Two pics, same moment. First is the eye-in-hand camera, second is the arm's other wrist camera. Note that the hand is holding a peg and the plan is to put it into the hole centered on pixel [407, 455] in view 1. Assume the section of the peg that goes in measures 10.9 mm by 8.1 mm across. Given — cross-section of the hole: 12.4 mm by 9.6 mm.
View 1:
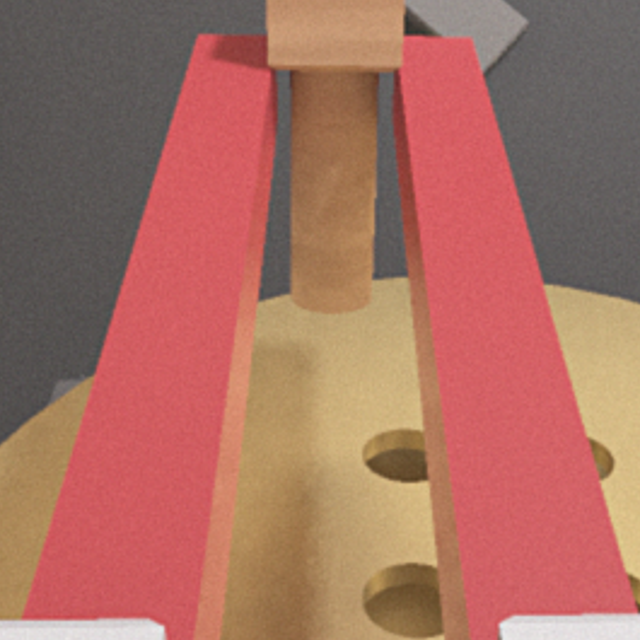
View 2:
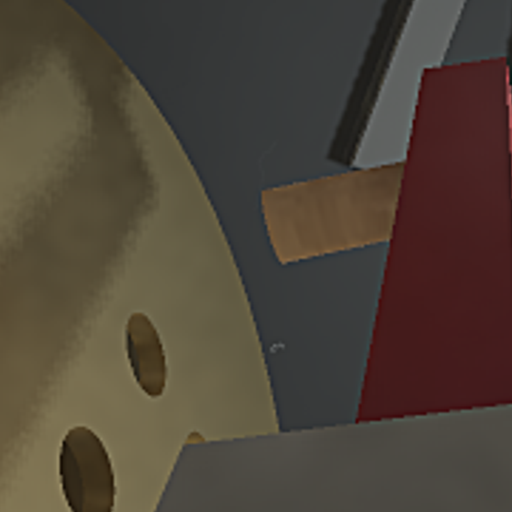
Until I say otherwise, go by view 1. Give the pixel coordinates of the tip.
(331, 297)

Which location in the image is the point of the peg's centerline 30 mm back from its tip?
(334, 86)

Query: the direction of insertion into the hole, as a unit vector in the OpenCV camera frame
[-0.02, 0.89, 0.46]

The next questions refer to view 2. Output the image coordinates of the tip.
(273, 227)

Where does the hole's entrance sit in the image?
(146, 354)

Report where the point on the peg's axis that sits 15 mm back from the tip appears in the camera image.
(380, 204)

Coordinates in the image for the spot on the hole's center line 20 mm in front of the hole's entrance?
(294, 329)

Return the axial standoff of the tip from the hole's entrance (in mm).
18.7 mm

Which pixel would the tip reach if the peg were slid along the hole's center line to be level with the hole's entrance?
(139, 250)

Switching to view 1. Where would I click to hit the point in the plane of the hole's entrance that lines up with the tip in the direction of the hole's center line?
(330, 402)

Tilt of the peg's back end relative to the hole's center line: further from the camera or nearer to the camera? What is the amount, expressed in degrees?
Further, 5.6°

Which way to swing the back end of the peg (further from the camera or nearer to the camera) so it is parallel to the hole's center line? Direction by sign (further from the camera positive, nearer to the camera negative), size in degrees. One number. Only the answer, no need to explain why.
-5.6

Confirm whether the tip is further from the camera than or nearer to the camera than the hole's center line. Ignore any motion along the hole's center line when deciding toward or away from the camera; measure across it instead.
Further

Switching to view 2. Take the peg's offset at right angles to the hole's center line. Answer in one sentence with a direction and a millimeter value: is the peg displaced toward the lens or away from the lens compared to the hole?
It is displaced 3.0 mm away from the lens.
